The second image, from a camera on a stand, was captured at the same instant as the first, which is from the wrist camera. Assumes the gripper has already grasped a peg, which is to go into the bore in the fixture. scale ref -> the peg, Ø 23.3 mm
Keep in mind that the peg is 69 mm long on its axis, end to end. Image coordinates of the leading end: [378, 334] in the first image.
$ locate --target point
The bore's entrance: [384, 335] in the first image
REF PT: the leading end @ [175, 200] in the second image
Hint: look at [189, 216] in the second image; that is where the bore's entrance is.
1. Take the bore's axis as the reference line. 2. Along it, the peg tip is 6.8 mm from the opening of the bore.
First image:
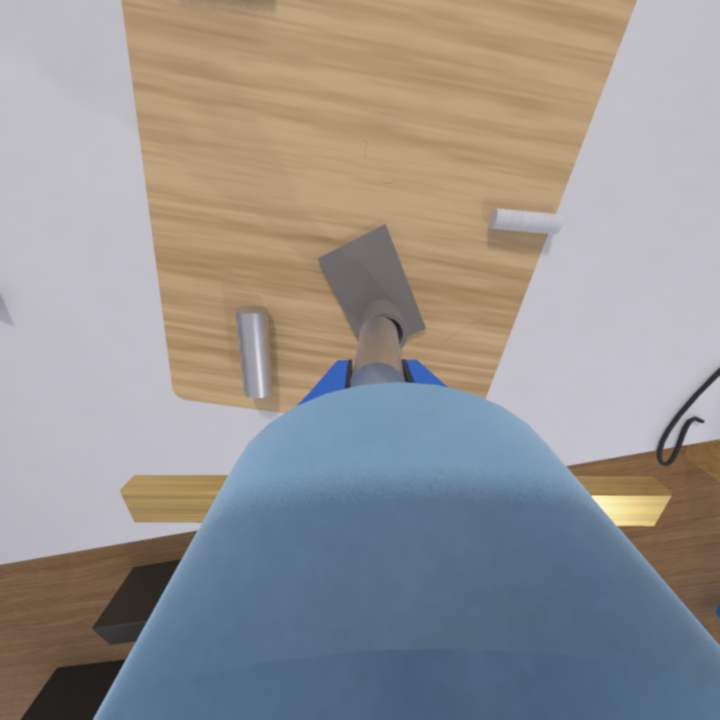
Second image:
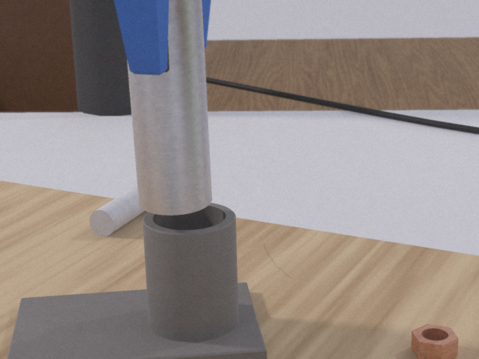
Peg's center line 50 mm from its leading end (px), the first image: [377, 368]
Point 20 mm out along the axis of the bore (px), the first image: [386, 346]
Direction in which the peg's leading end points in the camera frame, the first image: [0.07, -0.42, 0.91]
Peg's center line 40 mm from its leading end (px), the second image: [167, 79]
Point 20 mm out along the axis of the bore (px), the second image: [186, 157]
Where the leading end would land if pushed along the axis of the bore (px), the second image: [176, 220]
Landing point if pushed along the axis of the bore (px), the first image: [378, 331]
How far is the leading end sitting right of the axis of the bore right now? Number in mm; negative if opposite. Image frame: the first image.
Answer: -3.8
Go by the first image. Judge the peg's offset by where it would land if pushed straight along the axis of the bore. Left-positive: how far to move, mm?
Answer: -3.8 mm
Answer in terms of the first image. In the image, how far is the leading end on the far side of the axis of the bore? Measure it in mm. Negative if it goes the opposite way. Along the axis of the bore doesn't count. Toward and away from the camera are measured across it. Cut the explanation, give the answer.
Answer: -3.4
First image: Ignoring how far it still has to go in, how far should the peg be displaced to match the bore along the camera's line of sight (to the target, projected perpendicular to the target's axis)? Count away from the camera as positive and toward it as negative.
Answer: +3.4 mm
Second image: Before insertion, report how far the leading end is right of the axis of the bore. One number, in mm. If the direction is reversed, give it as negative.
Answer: -4.2
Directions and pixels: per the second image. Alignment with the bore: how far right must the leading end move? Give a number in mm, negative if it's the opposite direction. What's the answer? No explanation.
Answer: +4.2
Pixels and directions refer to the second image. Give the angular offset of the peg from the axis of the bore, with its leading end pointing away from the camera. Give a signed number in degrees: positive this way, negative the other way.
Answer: +3
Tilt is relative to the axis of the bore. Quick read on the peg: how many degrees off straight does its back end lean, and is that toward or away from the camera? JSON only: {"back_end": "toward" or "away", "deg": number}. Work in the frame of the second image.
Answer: {"back_end": "toward", "deg": 3}
